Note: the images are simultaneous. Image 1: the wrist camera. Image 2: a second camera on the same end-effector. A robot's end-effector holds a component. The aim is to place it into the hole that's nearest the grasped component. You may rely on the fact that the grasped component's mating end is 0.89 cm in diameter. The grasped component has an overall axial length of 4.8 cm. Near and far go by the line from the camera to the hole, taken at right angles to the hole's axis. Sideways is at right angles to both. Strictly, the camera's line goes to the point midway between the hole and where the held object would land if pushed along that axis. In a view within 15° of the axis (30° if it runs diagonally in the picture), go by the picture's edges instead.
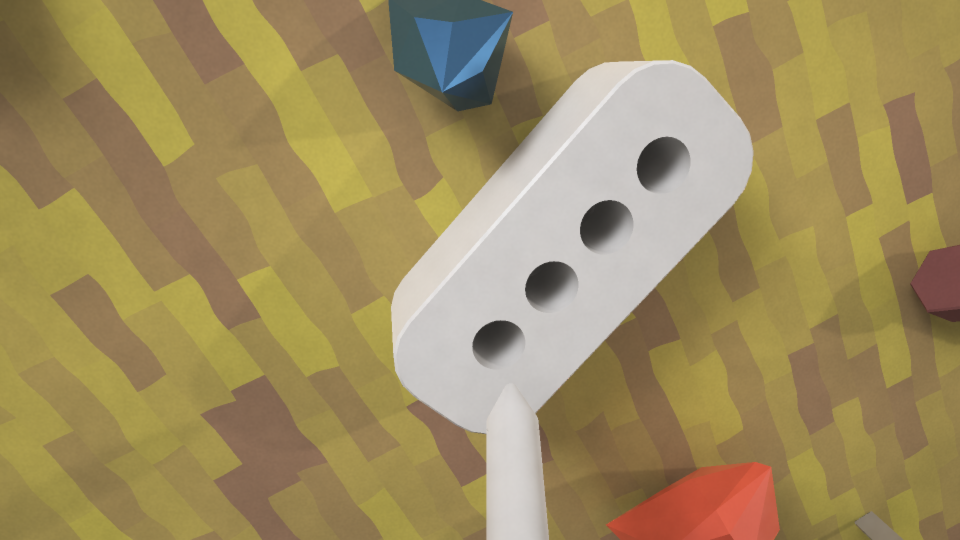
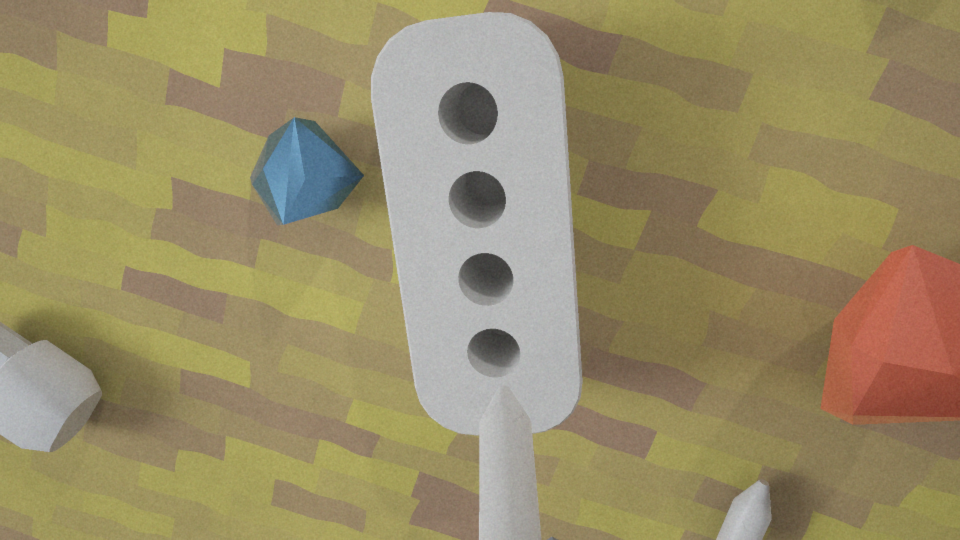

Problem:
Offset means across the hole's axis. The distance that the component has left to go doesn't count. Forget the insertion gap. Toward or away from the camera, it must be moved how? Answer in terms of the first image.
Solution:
Toward the camera

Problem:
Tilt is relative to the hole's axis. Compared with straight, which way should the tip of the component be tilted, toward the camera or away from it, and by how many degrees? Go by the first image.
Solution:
Away from the camera, 13°

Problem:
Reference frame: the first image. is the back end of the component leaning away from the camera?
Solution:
yes

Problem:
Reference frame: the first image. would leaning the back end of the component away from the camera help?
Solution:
no

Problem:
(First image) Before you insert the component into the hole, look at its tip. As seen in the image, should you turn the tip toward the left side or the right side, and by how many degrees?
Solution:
The left side, 15 degrees

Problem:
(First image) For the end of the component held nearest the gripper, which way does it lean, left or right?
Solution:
left
